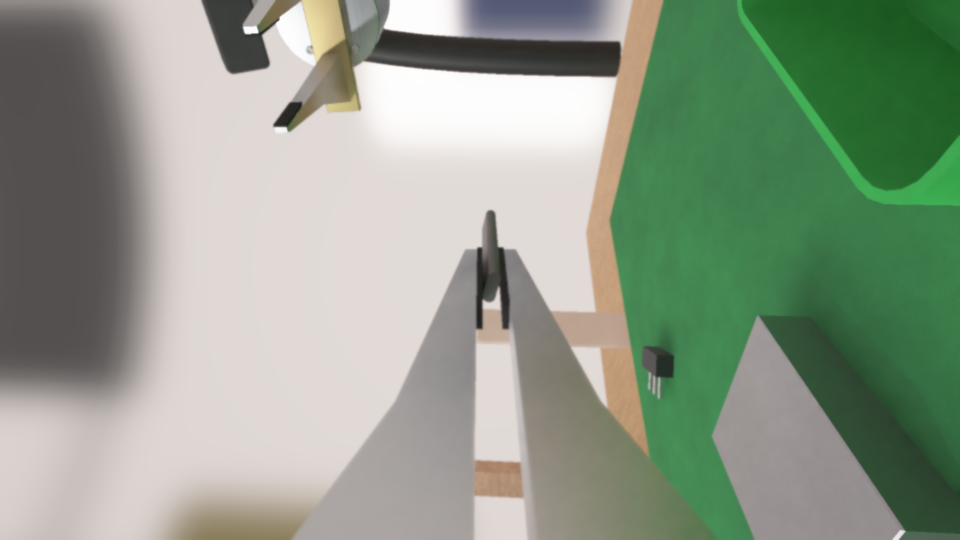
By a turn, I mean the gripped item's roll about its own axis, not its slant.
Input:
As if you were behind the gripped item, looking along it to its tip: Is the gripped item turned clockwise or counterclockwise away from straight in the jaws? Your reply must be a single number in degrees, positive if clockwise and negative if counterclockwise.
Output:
13
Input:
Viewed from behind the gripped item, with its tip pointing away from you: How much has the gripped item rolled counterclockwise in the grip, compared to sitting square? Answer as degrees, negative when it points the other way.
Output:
-13
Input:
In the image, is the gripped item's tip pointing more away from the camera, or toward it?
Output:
away
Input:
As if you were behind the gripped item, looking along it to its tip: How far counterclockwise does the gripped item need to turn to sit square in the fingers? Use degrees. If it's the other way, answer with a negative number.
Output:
13
